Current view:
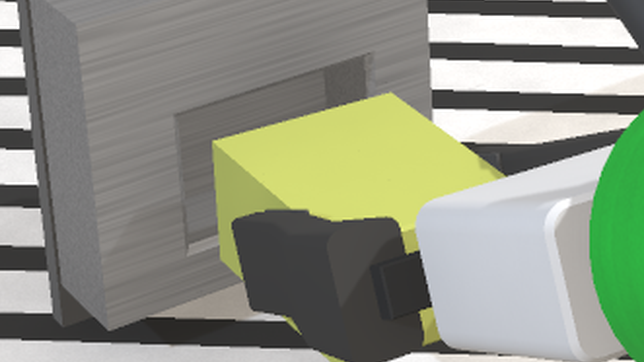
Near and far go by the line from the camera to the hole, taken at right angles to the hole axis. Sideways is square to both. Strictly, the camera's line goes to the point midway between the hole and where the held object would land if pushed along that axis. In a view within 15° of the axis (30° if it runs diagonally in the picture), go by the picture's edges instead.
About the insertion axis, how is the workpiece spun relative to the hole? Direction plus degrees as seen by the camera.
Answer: CW 2°
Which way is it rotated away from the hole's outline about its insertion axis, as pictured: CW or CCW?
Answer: CW
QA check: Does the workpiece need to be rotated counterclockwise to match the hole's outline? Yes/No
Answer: Yes
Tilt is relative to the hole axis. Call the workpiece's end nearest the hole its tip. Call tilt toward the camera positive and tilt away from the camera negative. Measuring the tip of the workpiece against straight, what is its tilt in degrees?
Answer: -3°
